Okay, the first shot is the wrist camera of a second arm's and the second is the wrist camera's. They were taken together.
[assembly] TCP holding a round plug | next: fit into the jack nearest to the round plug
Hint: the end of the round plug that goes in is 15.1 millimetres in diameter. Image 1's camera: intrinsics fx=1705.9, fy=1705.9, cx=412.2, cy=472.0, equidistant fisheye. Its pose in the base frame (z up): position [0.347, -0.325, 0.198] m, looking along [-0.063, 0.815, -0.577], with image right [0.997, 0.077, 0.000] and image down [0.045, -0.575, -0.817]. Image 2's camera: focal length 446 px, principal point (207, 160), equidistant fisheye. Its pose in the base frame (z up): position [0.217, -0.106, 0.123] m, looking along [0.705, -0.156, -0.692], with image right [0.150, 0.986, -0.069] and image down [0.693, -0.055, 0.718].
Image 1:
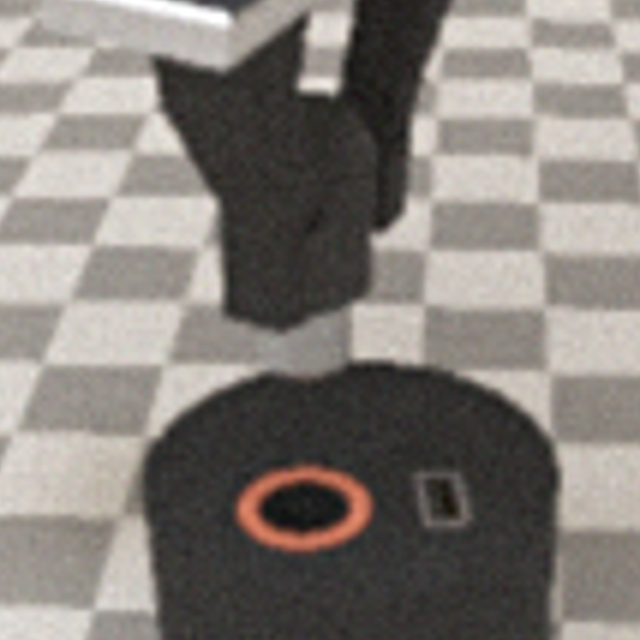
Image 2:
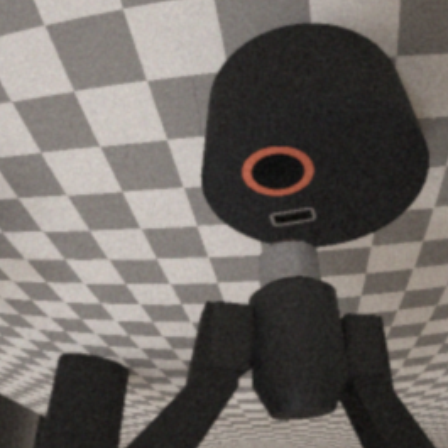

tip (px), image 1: (304, 363)
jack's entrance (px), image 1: (304, 507)
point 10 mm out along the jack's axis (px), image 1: (301, 456)
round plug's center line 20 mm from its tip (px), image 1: (303, 244)
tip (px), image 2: (287, 250)
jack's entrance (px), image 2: (277, 172)
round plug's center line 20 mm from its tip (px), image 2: (294, 322)
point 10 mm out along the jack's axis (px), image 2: (279, 199)
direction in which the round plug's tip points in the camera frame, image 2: [0.00, -0.72, 0.69]
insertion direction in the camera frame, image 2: [0.07, -0.72, 0.69]
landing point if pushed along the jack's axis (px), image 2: (283, 173)
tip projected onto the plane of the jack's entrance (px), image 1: (310, 502)
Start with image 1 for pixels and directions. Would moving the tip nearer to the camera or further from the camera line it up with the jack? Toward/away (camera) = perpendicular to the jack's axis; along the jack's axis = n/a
nearer
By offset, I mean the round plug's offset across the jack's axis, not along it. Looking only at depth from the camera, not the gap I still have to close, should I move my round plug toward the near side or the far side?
Toward the near side.
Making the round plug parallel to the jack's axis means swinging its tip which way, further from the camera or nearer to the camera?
further
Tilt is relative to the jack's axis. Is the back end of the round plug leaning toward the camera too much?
No
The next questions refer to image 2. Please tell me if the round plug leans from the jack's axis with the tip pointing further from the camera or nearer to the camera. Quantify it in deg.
1 degree nearer
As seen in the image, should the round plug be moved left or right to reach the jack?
Left
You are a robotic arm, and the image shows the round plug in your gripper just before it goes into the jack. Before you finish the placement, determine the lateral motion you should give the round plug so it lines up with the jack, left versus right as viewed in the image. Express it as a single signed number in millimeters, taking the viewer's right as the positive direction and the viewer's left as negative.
-1 mm
